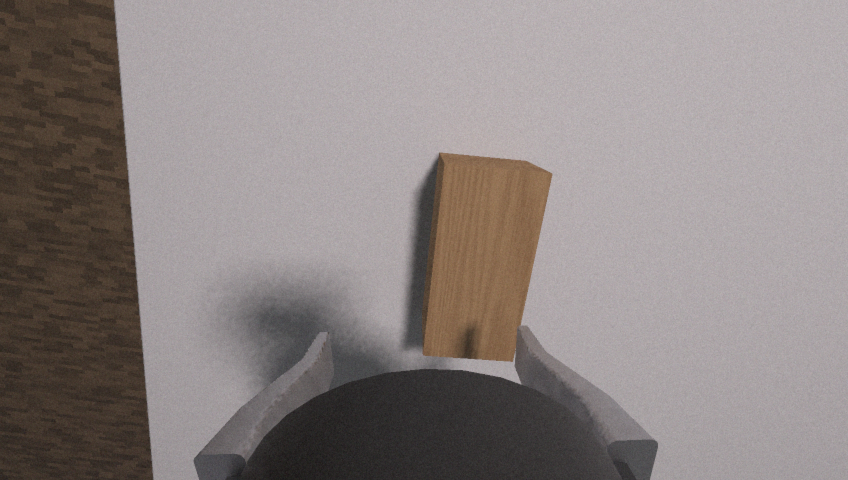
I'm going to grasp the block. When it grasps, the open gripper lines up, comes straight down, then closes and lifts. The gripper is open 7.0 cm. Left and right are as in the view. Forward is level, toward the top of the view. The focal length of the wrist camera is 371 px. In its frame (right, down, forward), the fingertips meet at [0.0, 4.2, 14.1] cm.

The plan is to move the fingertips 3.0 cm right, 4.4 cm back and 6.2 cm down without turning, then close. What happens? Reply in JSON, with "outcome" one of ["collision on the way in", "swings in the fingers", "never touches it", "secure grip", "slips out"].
{"outcome": "slips out"}

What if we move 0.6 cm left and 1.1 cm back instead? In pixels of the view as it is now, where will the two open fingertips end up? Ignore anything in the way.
[318, 376] and [498, 370]

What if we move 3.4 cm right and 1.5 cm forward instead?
[422, 316] and [612, 310]

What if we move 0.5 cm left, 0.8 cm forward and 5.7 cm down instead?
[343, 271] and [479, 267]

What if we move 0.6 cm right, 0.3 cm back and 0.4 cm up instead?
[347, 366] and [535, 360]
